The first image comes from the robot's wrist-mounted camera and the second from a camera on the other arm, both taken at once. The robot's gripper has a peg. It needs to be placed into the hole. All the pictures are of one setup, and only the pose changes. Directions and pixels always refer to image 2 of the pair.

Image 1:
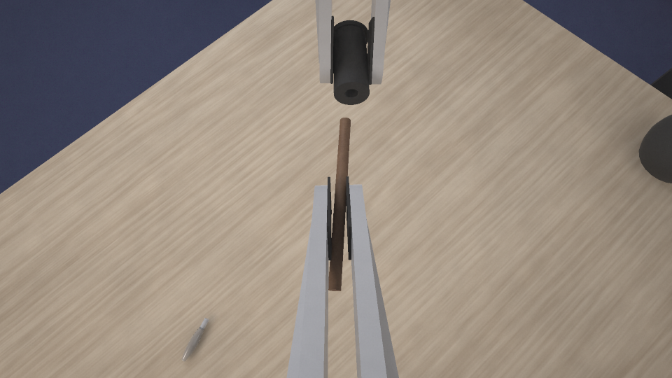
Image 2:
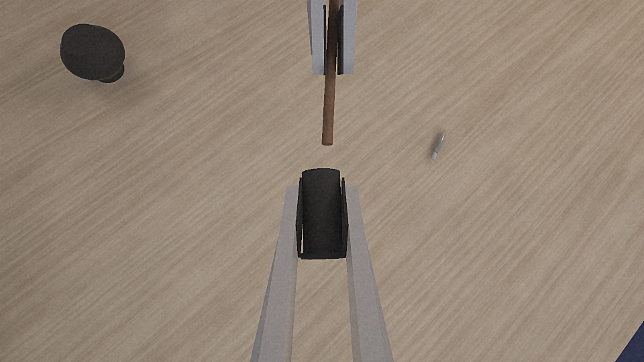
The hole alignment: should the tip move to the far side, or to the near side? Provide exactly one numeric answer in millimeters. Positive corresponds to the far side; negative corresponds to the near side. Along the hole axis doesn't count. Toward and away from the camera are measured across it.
-1.8
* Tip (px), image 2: (327, 144)
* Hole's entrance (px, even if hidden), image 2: (320, 172)
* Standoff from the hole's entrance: 11.9 mm

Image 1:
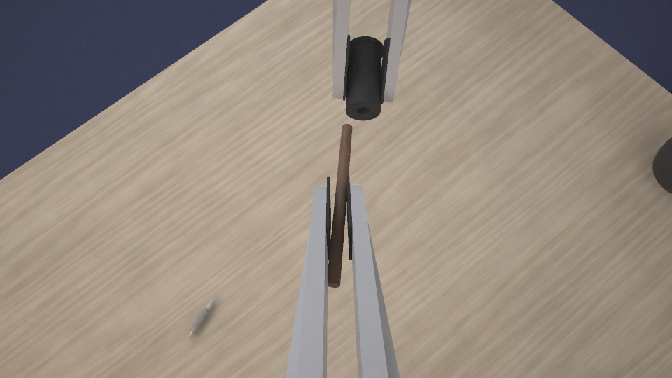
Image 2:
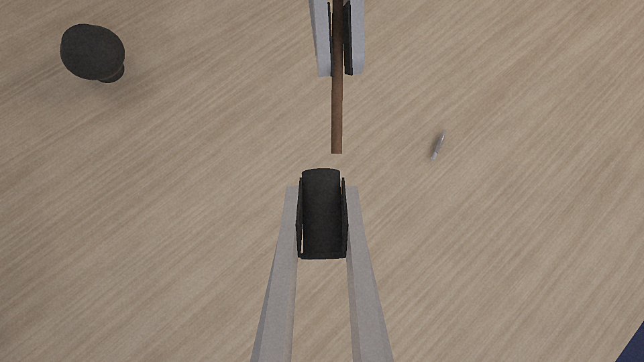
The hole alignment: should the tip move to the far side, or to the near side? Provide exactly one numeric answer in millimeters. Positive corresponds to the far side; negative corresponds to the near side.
-1.0
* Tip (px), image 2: (336, 153)
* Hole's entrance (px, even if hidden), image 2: (320, 172)
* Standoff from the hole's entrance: 7.6 mm

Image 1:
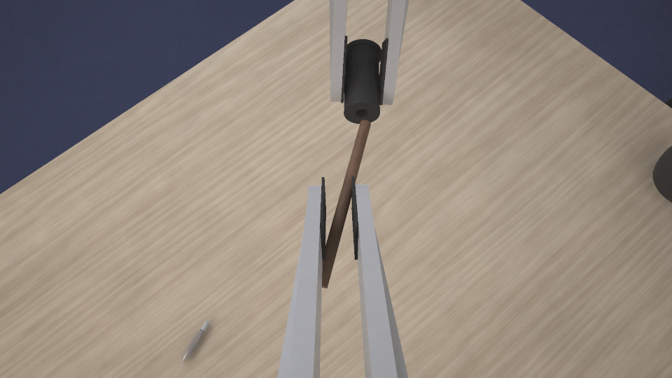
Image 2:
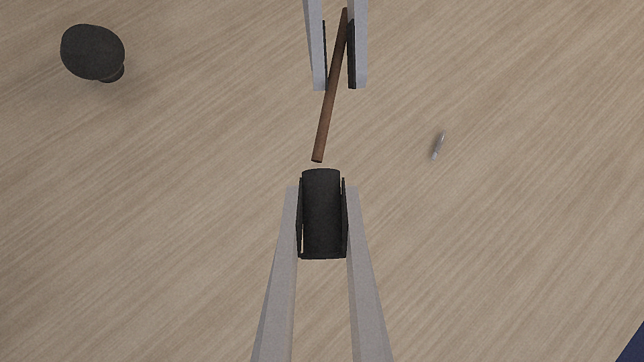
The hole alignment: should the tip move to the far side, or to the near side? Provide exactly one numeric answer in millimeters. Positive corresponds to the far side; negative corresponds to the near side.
0.0
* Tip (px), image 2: (316, 161)
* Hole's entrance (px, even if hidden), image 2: (320, 172)
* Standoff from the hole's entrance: 4.5 mm

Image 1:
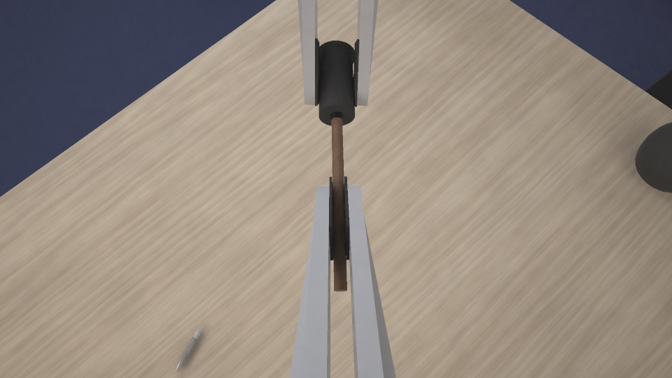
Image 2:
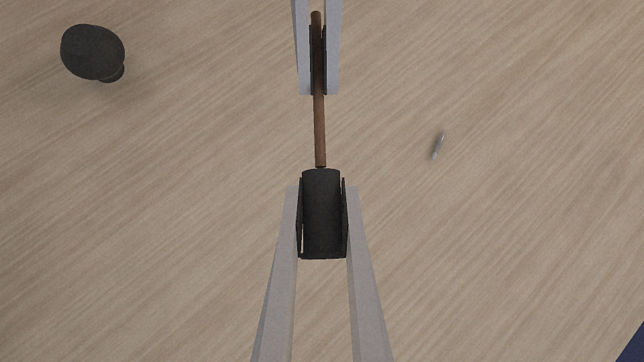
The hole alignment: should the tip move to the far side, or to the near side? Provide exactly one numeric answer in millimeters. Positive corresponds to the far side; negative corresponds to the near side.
0.0
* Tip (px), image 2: (320, 167)
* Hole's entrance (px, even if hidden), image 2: (320, 172)
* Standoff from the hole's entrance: 2.2 mm

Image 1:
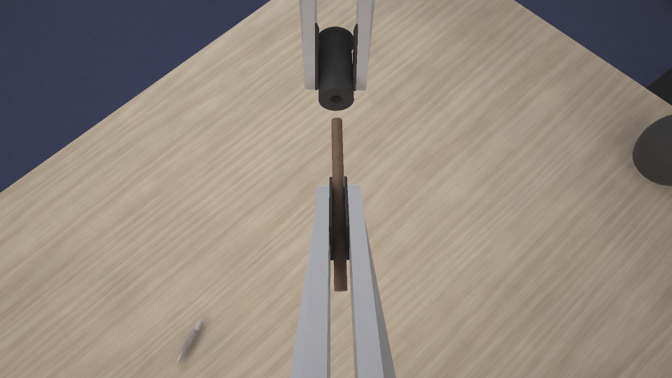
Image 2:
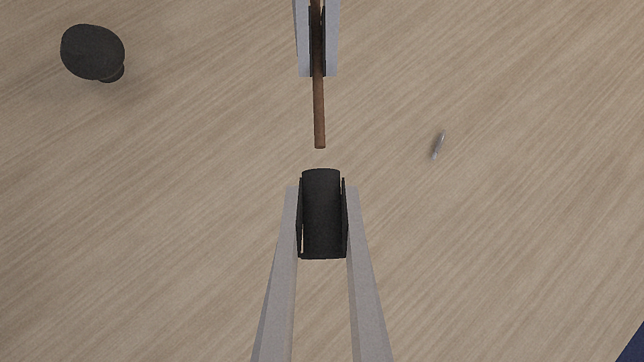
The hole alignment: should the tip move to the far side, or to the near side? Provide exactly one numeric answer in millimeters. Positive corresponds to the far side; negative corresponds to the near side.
0.0
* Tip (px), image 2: (320, 147)
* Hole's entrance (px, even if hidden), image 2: (320, 172)
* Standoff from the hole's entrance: 10.1 mm

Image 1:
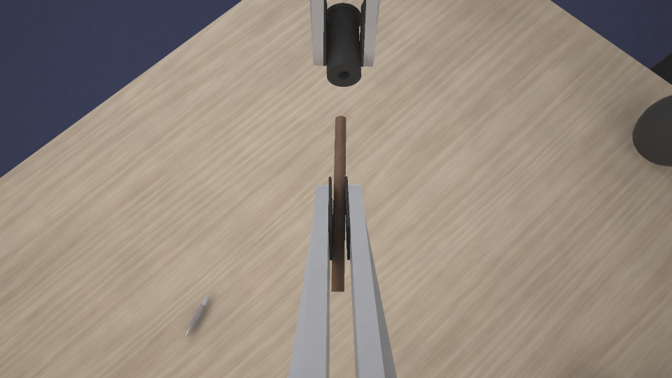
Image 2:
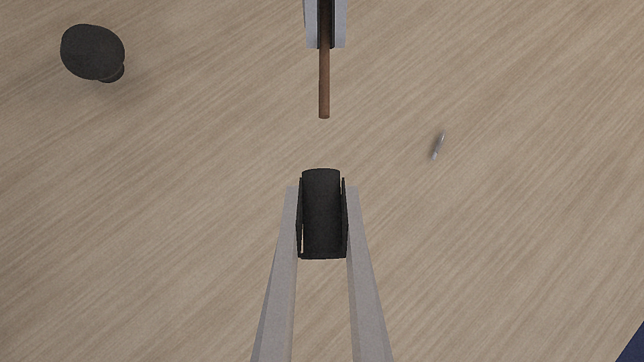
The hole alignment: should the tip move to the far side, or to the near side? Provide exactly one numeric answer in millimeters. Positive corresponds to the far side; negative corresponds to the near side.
1.5
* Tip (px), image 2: (324, 116)
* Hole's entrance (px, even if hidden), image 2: (320, 172)
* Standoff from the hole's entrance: 22.0 mm
